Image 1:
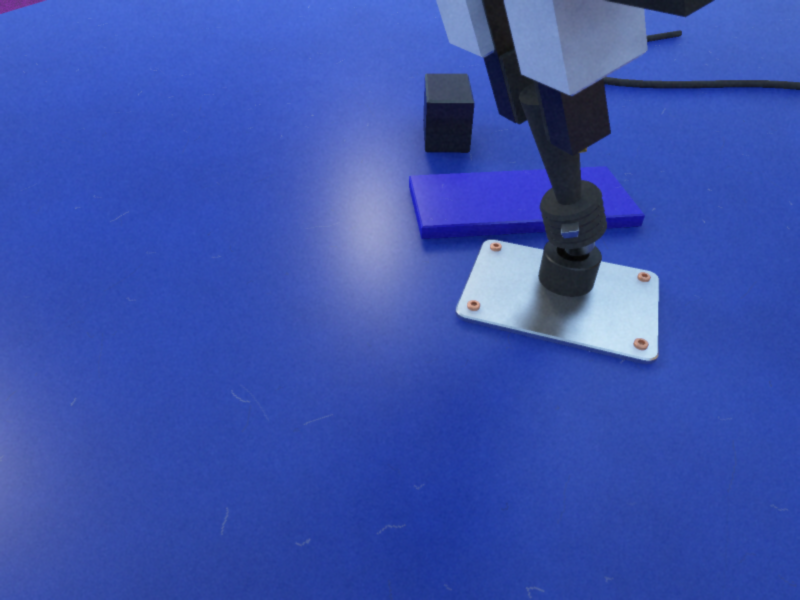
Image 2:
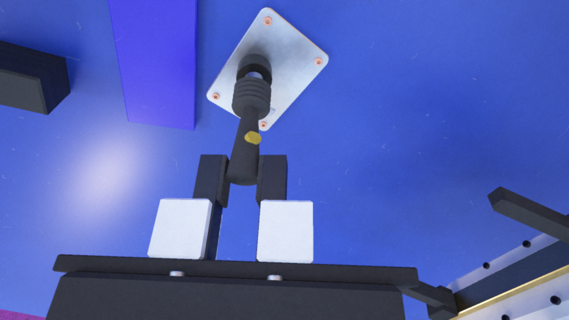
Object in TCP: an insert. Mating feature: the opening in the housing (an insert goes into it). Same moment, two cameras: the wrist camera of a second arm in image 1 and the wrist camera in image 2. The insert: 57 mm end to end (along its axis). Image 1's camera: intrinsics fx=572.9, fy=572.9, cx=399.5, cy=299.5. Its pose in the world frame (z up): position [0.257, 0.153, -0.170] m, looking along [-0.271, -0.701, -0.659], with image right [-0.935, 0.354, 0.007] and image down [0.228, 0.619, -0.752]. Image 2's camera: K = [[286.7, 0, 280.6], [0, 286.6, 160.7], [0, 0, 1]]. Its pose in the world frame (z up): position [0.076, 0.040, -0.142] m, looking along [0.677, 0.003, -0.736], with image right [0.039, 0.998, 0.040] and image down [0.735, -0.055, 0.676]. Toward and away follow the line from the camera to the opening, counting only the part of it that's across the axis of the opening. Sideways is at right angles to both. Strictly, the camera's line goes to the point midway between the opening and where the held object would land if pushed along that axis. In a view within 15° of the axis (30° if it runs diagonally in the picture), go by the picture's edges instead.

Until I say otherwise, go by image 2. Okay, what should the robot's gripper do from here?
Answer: Swing the insert's back end 2° right and 21° towards the camera, pivoting on its leading end. Move the insert 2.1 mm away from the camera. Then push it straight in.
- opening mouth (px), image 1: [572, 251]
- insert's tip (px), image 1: [579, 246]
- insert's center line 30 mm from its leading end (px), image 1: [564, 172]
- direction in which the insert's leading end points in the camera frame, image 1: [0.36, 0.68, 0.64]
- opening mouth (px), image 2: [254, 80]
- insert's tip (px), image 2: [254, 78]
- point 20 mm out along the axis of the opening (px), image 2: [252, 99]
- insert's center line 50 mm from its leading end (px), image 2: [244, 164]
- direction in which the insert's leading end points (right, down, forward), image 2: [0.04, -0.89, 0.45]
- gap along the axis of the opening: 1.9 mm
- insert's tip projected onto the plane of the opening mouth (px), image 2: [254, 76]
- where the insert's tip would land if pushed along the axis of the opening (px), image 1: [578, 251]
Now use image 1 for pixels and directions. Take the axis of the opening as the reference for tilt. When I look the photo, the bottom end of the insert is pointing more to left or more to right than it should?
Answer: right
